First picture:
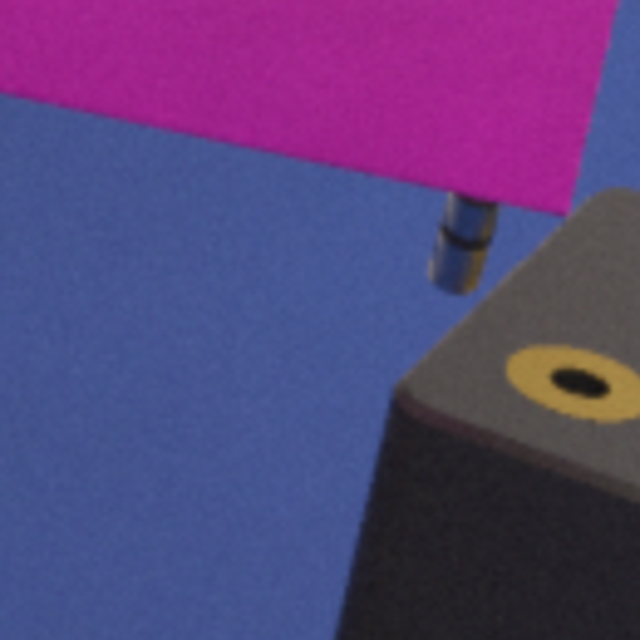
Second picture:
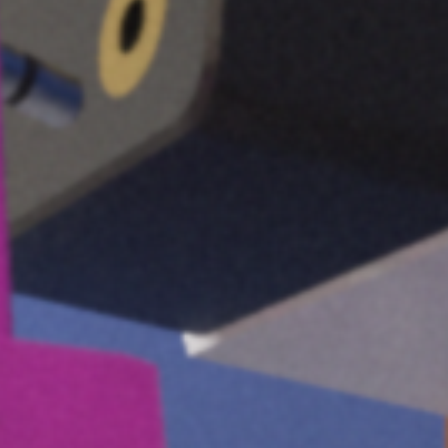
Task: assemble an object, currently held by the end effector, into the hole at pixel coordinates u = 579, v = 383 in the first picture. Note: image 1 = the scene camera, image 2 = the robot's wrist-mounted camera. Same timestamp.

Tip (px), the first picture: [451, 283]
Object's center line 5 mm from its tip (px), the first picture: [468, 224]
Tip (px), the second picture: [73, 105]
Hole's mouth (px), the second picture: [132, 24]
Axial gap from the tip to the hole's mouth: 6 mm
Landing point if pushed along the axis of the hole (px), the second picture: [154, 126]
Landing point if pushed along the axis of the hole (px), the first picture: [432, 362]

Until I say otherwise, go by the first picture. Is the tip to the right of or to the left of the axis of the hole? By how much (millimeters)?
Left, 10 mm

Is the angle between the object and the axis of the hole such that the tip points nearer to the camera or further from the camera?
Further

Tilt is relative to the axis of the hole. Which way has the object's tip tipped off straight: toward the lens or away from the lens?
Away from the lens, by 13°.

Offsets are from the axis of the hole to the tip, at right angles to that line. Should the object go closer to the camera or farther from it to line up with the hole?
Farther

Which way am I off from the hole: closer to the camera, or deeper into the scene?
Closer to the camera.

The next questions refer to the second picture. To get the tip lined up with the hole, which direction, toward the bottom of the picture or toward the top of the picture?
Up

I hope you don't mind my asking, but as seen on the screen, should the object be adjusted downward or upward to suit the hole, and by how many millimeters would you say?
Upward, 6 mm

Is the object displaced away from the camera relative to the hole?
No

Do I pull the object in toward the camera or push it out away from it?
Push it out away from the camera, 8 mm.
